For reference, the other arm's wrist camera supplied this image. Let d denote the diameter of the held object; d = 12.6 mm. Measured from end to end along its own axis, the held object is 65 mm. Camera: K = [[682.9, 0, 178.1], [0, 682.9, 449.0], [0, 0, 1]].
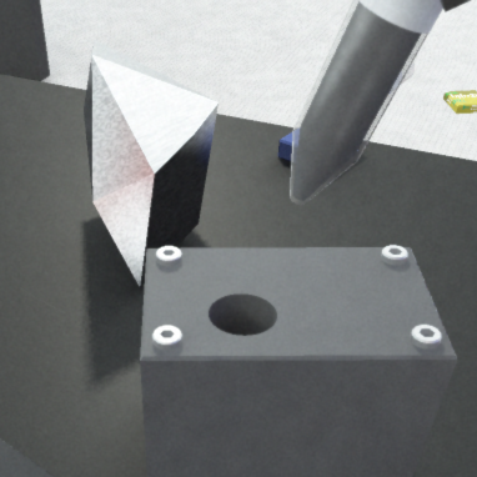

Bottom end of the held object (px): (297, 200)
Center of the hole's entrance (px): (242, 314)
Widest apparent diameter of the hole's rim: 69 px
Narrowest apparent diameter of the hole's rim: 42 px
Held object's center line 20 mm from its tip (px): (351, 94)
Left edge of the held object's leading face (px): (289, 197)
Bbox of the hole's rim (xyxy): [208, 293, 277, 335]
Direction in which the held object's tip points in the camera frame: [-0.32, 0.60, 0.73]
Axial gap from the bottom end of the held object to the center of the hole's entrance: 26.6 mm
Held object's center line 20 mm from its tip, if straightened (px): (312, 85)
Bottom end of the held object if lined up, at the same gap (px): (251, 197)
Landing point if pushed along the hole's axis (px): (282, 317)
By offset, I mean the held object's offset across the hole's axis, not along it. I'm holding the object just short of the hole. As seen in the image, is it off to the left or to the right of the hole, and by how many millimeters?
To the right, 8.4 mm
